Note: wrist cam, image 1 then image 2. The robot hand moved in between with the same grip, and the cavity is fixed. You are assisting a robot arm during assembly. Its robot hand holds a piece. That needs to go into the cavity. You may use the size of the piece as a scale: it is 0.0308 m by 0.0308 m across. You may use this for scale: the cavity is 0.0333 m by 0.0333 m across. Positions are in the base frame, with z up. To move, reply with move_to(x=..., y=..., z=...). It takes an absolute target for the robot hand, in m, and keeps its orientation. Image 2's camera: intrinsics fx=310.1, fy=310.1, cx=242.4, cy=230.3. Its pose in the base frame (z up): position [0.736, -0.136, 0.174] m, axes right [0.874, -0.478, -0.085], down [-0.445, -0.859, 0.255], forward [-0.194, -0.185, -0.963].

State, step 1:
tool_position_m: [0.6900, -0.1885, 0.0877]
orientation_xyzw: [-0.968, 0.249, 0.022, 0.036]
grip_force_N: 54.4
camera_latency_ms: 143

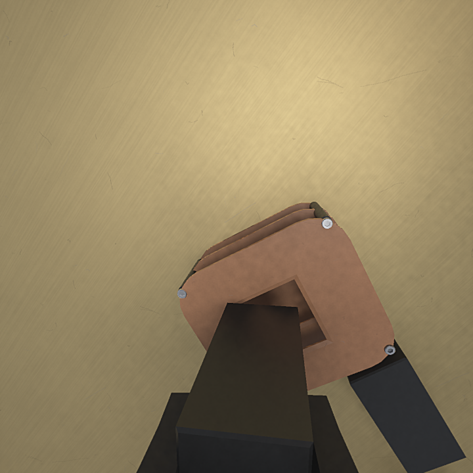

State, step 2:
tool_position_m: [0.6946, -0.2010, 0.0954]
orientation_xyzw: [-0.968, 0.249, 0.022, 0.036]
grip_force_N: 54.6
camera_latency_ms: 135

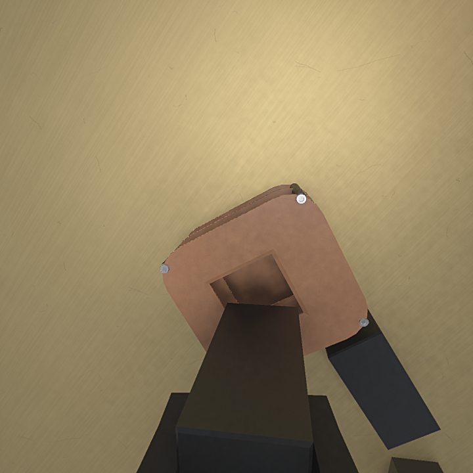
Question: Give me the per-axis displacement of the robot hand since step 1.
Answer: [0.0046, -0.0125, 0.0077]
